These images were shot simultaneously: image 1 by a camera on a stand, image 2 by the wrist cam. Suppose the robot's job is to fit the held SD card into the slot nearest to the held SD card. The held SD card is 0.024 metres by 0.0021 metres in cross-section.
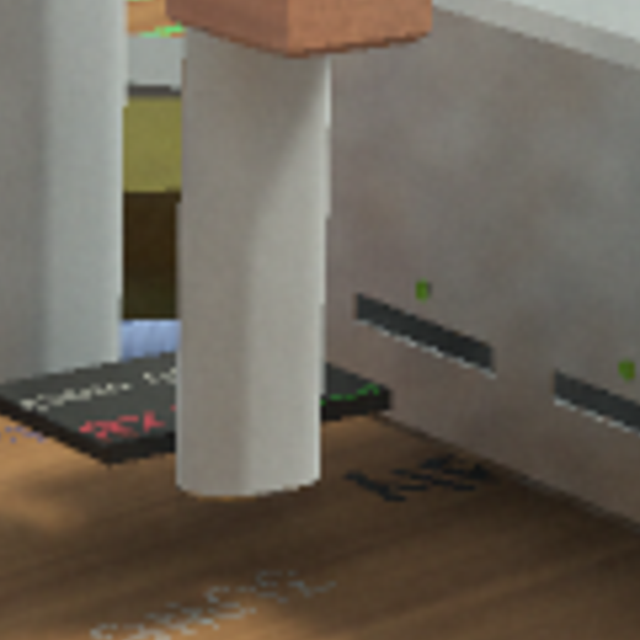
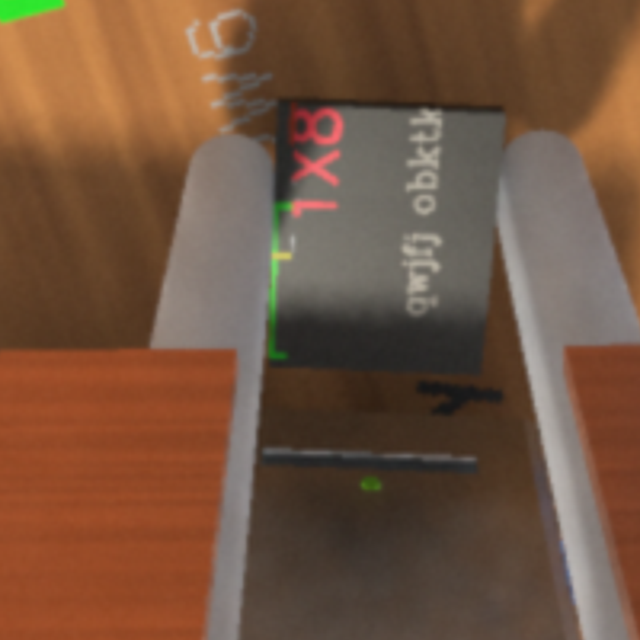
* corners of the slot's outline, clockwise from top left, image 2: [264, 450], [474, 458], [476, 472], [263, 463]
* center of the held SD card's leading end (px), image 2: [374, 367]
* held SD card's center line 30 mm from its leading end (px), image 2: [390, 121]

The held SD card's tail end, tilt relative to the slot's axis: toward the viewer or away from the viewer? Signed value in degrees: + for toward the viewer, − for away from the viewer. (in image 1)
-1

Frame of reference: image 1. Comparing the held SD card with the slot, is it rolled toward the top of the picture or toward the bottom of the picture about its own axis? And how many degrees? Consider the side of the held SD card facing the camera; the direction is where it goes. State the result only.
0°
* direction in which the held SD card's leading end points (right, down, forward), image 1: [0.87, -0.24, 0.42]
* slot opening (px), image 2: [369, 461]
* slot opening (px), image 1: [423, 333]
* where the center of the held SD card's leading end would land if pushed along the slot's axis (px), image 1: [422, 356]

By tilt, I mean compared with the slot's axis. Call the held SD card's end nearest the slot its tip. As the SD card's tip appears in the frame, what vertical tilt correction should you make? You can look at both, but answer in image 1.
Tip tilted down

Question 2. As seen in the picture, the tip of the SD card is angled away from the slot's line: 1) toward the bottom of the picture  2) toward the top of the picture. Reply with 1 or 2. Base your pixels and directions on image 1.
2
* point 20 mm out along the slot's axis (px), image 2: [379, 311]
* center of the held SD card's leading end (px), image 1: [325, 371]
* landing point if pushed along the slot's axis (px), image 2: [369, 449]
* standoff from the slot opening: 11 mm
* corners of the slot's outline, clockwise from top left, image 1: [356, 294], [492, 348], [492, 373], [355, 319]
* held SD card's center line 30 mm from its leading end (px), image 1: [60, 422]
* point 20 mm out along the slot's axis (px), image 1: [250, 359]

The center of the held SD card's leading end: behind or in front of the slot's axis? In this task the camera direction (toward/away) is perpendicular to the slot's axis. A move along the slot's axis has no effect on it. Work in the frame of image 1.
behind

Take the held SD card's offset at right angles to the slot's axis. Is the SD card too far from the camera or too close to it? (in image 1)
Too far from the camera, by 1 mm.

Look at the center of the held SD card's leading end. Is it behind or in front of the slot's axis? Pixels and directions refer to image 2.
behind

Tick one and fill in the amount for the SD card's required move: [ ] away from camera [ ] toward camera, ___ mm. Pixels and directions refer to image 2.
Toward camera, 2 mm
